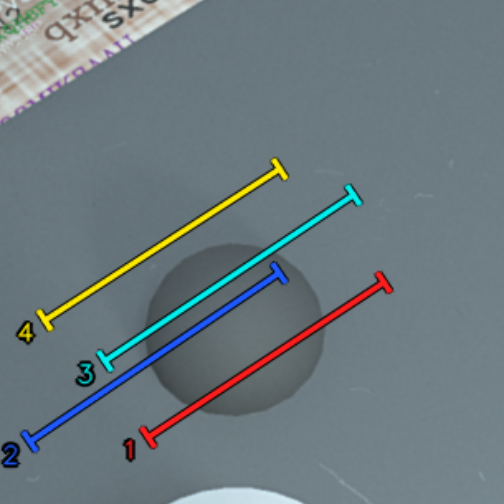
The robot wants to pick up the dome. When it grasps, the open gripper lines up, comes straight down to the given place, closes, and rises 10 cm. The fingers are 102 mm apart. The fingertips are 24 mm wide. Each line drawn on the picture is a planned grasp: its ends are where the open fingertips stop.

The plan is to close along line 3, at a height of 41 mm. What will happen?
The fingers miss it, and close on air.
